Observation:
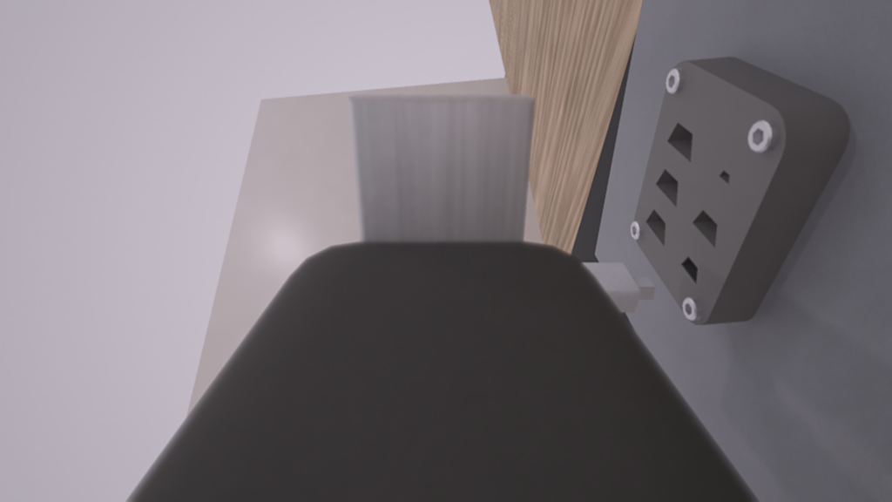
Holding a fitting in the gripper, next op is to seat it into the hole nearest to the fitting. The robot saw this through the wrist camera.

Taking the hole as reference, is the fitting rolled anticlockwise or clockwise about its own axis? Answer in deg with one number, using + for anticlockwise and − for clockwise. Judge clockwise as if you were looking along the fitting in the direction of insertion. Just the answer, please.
5
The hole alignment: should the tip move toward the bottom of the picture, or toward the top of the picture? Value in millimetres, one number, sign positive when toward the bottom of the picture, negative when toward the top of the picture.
-4.1
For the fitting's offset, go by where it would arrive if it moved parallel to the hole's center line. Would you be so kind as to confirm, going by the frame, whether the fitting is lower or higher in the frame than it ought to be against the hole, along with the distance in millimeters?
Lower, 4.1 mm
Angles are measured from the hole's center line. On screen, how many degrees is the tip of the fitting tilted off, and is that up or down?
5°, down
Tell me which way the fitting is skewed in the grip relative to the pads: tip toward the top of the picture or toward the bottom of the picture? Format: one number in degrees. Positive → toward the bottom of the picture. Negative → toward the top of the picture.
0
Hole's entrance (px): (690, 268)
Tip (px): (650, 286)
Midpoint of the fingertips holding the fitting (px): (442, 277)
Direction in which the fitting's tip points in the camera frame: [1.00, 0.00, 0.01]
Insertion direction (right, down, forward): [1.00, -0.09, -0.01]
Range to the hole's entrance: 13.5 cm
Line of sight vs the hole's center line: 61 deg
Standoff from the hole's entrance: 11.6 mm
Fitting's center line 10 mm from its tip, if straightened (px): (614, 289)
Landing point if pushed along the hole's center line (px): (692, 283)
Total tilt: 5 deg
